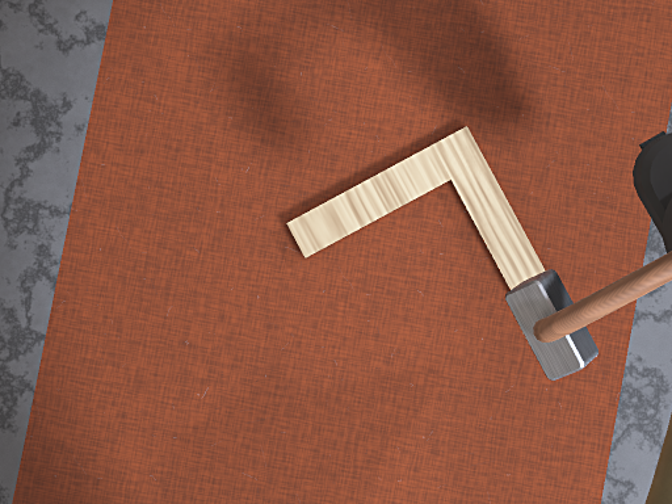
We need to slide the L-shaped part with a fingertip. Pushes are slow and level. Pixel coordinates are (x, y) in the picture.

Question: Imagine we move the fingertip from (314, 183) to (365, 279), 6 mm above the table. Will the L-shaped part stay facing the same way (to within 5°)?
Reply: No.
